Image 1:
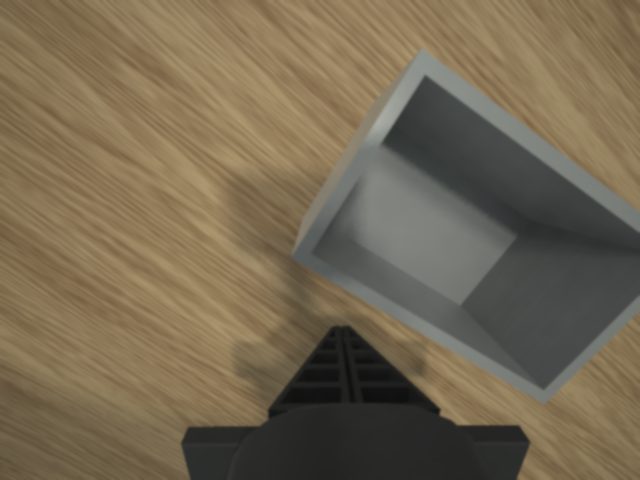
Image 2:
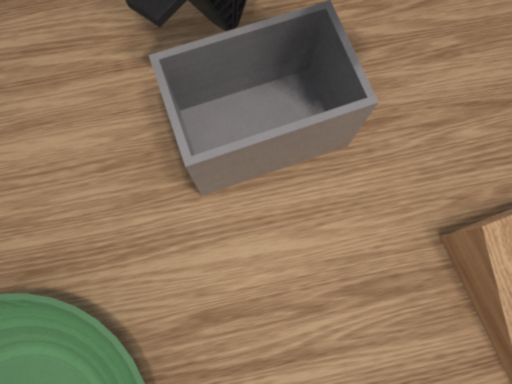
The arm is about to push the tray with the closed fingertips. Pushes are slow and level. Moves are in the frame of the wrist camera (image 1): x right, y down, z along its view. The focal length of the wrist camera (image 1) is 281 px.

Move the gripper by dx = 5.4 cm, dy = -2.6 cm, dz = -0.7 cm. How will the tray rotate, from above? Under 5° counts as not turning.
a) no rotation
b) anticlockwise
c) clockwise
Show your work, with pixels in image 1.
The push goes from (340, 337) to (455, 288).
In image 1, it goes mostly right.
The center of mass is at (442, 228). Projected to the push's height, it's at (429, 222).
The push's line passes below the center of mass.
Pushing right, below the center of mass, turns it counterclockwise.
Answer: b
